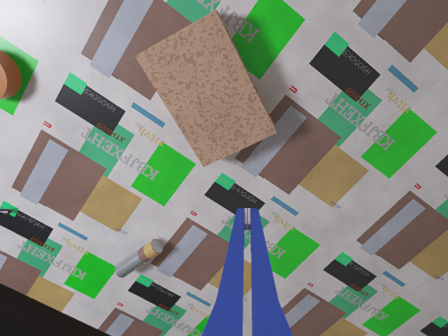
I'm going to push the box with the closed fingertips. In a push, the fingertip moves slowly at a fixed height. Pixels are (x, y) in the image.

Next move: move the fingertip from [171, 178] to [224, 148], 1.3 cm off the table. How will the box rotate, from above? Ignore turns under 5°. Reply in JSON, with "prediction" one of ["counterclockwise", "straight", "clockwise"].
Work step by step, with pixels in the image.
In the image, it goes mostly right.
The center of mass is at [211, 93].
The push's line passes below the center of mass.
Pushing right, below the center of mass, turns it counterclockwise.
Answer: {"prediction": "counterclockwise"}
